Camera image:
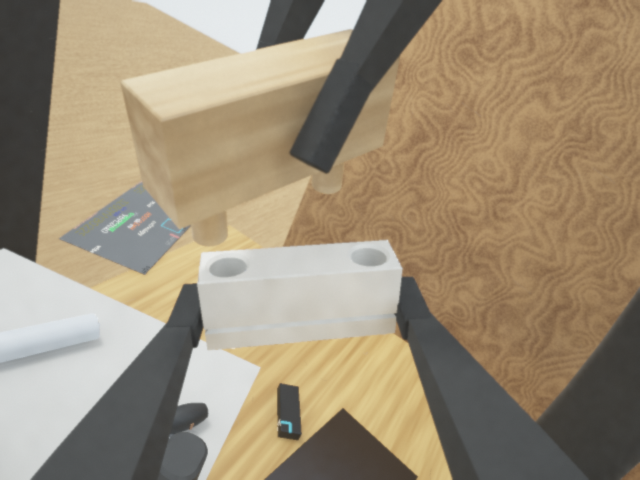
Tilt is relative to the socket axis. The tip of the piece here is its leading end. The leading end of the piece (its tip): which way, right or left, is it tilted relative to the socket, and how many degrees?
Left, 3°
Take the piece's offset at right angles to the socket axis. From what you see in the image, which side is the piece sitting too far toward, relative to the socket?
The left
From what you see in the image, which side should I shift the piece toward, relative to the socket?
The right
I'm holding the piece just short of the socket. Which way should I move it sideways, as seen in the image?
Right.
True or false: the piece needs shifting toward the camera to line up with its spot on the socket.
True
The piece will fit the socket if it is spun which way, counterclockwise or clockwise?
clockwise
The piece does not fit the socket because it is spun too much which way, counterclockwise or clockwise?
counterclockwise
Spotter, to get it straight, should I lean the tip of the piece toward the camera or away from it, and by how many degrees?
Toward the camera, 13°
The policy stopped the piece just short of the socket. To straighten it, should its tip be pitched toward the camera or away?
Its tip should be pitched toward the camera.
